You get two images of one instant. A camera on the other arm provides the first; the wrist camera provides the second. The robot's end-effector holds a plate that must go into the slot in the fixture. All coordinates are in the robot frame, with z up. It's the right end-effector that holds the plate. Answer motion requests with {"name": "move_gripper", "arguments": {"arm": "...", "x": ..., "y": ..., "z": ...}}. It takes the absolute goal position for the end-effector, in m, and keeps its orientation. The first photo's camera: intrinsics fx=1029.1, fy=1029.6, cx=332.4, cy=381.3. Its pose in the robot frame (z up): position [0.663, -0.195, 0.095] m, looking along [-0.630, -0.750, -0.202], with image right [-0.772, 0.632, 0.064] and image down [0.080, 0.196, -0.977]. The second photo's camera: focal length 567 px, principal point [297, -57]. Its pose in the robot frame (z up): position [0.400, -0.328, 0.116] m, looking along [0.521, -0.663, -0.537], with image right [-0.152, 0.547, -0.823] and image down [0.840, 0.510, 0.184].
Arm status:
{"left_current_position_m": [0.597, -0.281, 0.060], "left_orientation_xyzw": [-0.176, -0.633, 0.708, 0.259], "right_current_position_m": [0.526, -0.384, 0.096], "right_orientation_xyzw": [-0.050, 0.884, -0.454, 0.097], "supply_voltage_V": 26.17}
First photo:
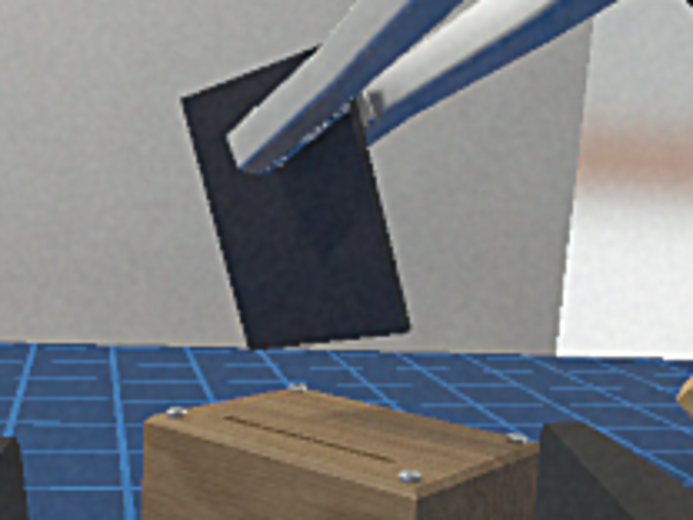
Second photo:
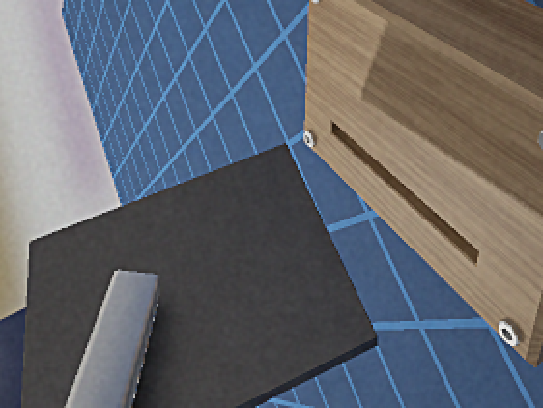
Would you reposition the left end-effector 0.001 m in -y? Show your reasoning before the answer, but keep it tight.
Now at [0.597, -0.281, 0.060]
Move by [0.000, -0.001, 0.000]
x: 0.597 + 0.000 = 0.597
y: -0.281 - 0.001 = -0.282
z: 0.060 + 0.000 = 0.060
Answer: {"name": "move_gripper", "arguments": {"arm": "left", "x": 0.597, "y": -0.282, "z": 0.060}}
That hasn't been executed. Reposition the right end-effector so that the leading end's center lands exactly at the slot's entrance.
{"name": "move_gripper", "arguments": {"arm": "right", "x": 0.528, "y": -0.386, "z": 0.073}}
